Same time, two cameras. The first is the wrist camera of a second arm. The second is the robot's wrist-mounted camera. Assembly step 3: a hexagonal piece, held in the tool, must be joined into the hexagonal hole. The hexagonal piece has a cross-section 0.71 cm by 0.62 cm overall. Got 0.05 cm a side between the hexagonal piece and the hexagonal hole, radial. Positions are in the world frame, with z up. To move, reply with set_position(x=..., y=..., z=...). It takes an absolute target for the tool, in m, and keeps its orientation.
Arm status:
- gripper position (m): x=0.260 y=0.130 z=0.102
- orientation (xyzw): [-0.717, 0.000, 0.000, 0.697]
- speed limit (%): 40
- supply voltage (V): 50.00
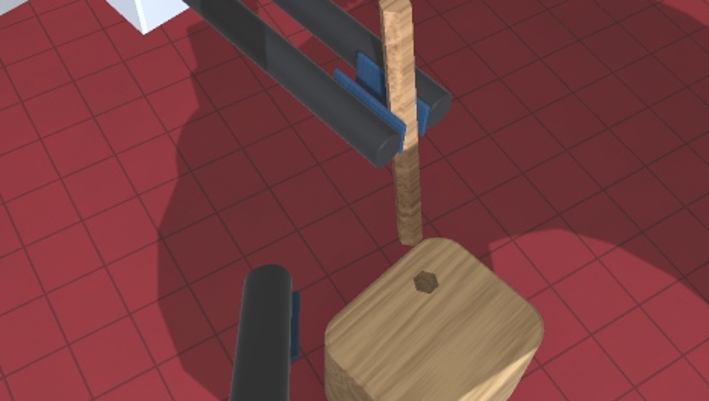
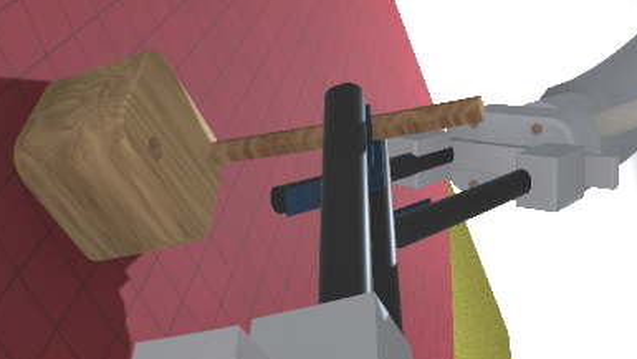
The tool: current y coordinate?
0.130 m
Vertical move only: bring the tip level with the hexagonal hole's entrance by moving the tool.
set_position(x=0.260, y=0.130, z=0.081)
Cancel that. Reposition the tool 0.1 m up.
set_position(x=0.260, y=0.130, z=0.202)
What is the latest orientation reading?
[-0.717, 0.000, 0.000, 0.697]
